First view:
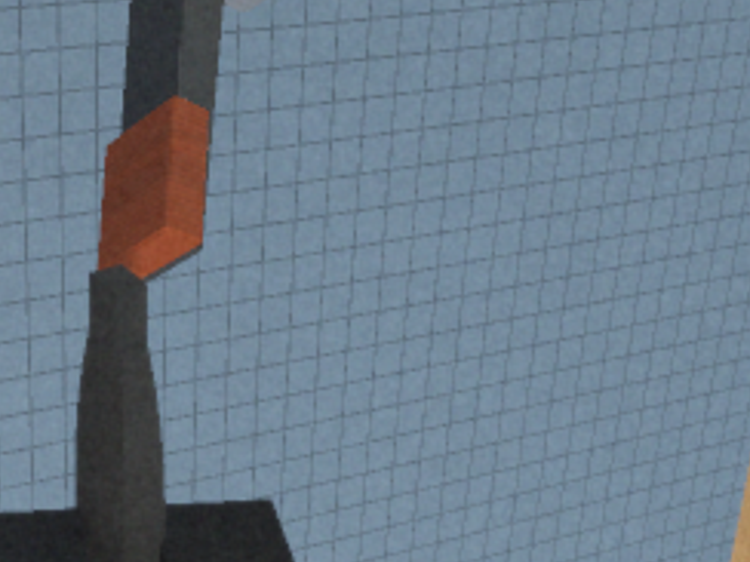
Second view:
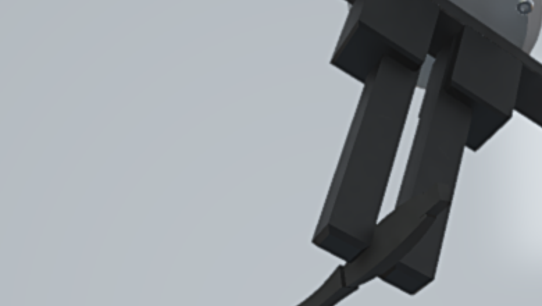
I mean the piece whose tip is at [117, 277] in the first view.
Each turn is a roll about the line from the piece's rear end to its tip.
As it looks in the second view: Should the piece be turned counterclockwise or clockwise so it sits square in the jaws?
Clockwise
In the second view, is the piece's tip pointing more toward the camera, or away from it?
Toward
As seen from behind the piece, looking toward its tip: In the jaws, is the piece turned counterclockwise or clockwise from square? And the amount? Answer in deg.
23 degrees clockwise
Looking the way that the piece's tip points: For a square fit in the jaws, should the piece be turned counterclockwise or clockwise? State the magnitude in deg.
23 degrees counterclockwise
